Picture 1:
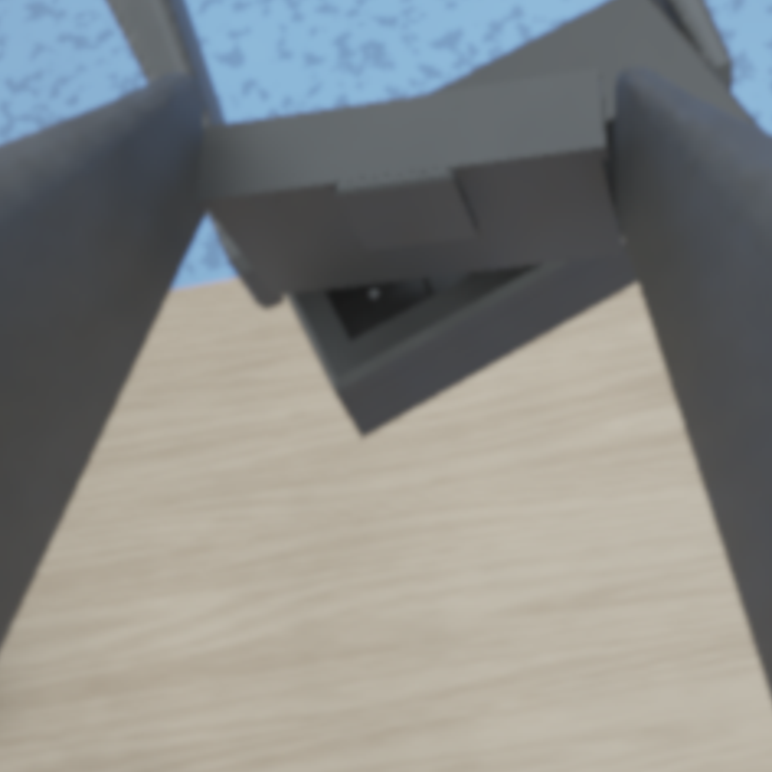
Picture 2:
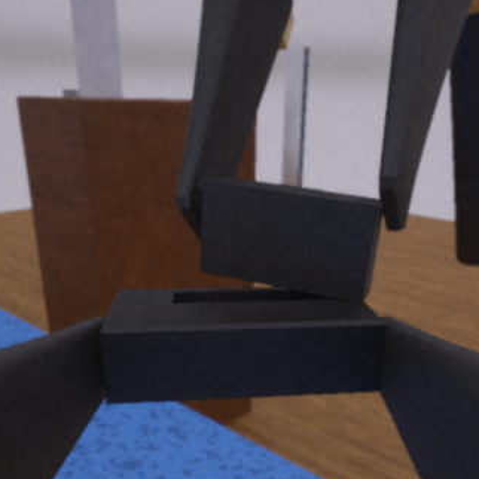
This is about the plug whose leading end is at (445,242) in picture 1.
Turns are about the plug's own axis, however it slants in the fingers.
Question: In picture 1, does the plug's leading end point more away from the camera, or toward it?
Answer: Away
